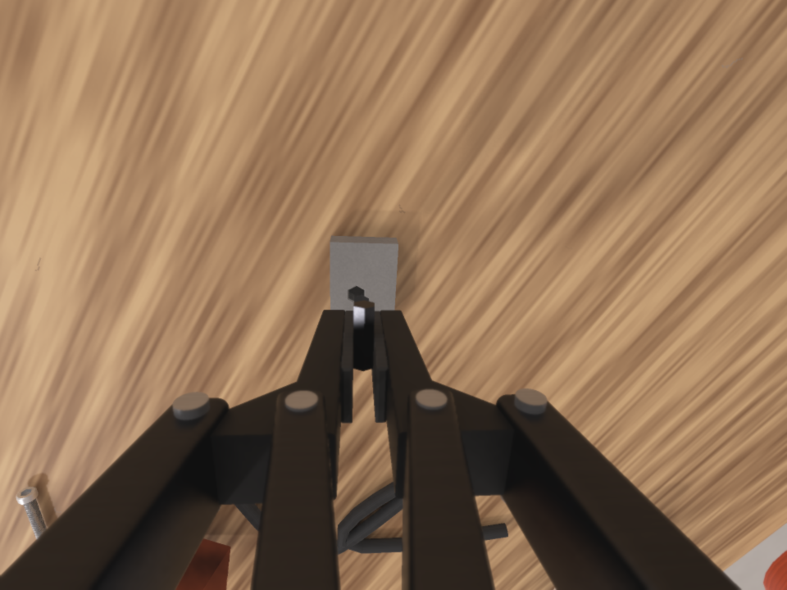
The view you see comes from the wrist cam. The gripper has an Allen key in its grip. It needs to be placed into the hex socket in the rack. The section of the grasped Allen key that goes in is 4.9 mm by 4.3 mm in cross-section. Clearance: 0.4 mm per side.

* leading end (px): [361, 302]
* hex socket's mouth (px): [356, 294]
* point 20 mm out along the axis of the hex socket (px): [356, 322]
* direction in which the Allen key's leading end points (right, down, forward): [-0.08, -0.33, 0.94]
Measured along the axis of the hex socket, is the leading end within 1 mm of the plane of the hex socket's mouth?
no
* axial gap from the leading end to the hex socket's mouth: 13.0 mm
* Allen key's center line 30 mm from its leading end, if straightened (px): [363, 356]
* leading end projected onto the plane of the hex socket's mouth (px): [361, 285]
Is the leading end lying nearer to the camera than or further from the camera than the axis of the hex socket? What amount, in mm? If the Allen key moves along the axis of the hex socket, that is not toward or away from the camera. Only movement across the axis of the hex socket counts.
nearer, 3.1 mm
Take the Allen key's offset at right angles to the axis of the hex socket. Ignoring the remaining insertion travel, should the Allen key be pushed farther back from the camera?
Yes.
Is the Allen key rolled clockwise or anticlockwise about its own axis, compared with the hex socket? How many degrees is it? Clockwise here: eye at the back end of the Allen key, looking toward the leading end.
0 degrees
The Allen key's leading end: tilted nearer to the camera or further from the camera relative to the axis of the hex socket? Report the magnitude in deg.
further, 4 degrees
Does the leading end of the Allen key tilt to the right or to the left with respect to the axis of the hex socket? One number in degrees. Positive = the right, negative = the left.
0
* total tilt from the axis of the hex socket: 4 degrees
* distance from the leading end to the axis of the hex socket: 3.5 mm
